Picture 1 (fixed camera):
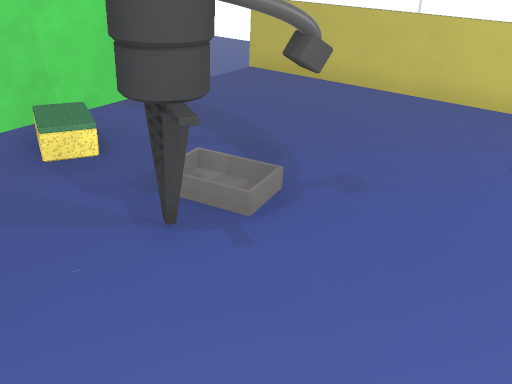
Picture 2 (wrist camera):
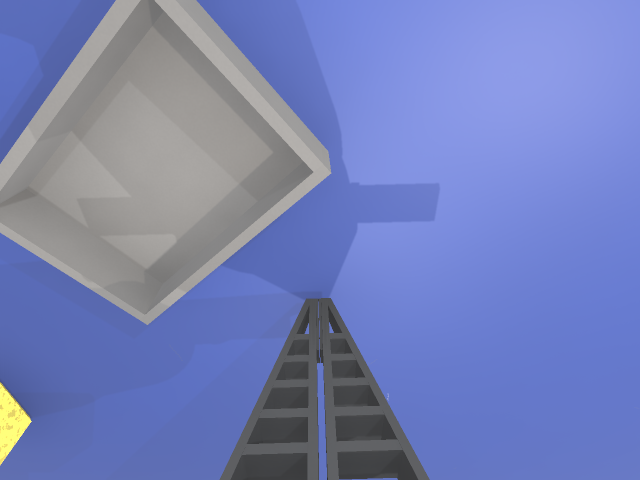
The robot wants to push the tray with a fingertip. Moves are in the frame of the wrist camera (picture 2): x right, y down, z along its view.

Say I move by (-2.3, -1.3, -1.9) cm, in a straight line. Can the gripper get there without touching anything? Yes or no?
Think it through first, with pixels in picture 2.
Path of the gripper's tip: (318, 304) to (262, 281)
Height above the table: 0.6 cm to 1.4 cm
Nothing is in the way.
Answer: Yes

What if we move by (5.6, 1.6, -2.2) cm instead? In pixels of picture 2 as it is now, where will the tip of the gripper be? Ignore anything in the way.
(456, 354)
